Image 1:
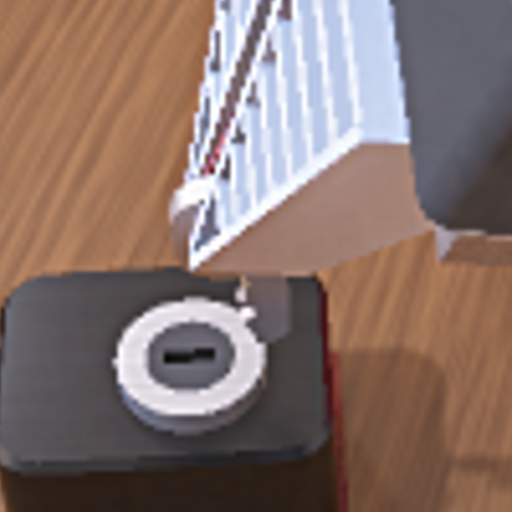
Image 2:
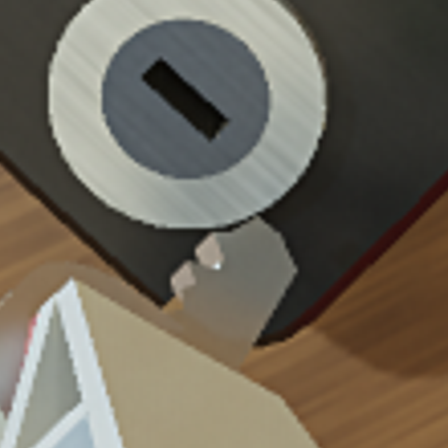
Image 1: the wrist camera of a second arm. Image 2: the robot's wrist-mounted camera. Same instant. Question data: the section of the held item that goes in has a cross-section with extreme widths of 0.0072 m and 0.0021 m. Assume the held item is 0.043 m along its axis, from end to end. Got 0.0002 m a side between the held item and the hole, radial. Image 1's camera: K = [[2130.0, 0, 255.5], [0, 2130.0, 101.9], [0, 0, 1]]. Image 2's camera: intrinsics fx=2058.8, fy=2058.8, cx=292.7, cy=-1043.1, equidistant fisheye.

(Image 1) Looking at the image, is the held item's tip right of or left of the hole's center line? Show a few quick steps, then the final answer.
Tip at (264, 336), hole at (190, 356)
Gap along the axis ≈ 6.7 mm
Pushed straight in, it lands at (267, 366)
Its miss has a component of 75.8 px right
Scale that way ≈ 6.91 px/mm
Offset = 75.8 / 6.91 = 11.0 mm
Final answer: right
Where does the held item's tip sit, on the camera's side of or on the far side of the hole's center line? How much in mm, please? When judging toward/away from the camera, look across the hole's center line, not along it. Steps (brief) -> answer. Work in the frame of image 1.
Tip at (264, 336), hole at (190, 356)
Gap along the axis ≈ 6.7 mm
Pushed straight in, it lands at (267, 366)
Its miss has a component of 18.5 px towards the camera
Scale that way ≈ 5.36 px/mm
Offset = 18.5 / 5.36 = 3.5 mm
Final answer: camera's side, 3.5 mm
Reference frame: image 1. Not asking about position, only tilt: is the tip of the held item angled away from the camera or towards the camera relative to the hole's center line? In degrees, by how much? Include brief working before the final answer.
Tip at (264, 336)
10 mm back along its center line: (262, 304)
If it were straight, that would be at (260, 289)
The difference has a component of 13.0 px towards the camera
At about 5.46 px/mm, that's 13.0 / 5.46 = 2.4 mm
Its tail end leans asin(2.4 / 10) = 14° that way, so its tip points away from the camera
Final answer: away, 14°
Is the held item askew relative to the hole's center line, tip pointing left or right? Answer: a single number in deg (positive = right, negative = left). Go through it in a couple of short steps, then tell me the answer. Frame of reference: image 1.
Tip at (264, 336)
10 mm back along its center line: (262, 304)
If it were straight, that would be at (260, 289)
The difference has a component of 0.1 px right
At about 7.22 px/mm, that's 0.1 / 7.22 = 0.0 mm
Its tail end leans asin(0.0 / 10) = 0° that way
Final answer: 0
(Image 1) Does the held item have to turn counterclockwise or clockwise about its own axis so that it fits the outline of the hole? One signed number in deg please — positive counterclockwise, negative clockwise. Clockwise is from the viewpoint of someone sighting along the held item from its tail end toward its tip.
-3
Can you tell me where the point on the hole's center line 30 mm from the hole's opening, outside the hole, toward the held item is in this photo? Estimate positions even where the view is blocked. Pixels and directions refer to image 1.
(172, 214)
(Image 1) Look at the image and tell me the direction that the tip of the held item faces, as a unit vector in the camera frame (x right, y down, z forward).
[0.04, 0.54, 0.84]
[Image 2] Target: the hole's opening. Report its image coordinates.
(185, 99)
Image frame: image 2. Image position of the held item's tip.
(260, 234)
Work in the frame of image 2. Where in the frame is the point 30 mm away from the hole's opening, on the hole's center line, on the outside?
(125, 165)
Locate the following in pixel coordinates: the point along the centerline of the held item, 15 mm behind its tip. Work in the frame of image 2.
(207, 314)
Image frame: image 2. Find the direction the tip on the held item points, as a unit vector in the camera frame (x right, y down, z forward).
[0.22, 0.20, 0.95]
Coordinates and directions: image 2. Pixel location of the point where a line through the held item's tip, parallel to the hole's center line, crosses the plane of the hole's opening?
(268, 216)
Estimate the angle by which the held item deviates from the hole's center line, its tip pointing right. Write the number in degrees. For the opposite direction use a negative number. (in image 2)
+9
